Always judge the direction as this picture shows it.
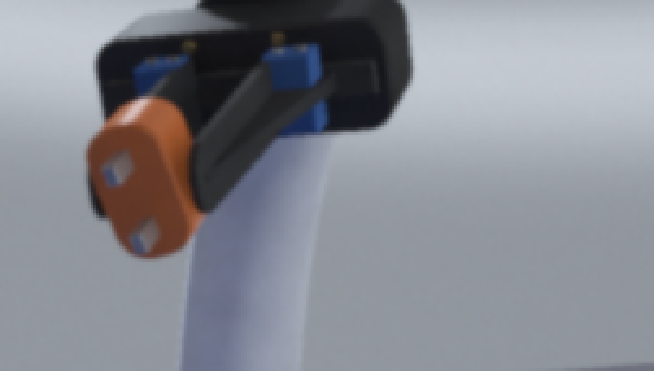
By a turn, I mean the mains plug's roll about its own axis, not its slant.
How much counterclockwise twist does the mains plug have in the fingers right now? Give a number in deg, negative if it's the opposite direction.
12
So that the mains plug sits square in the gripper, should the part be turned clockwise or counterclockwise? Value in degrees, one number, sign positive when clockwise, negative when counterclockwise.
12
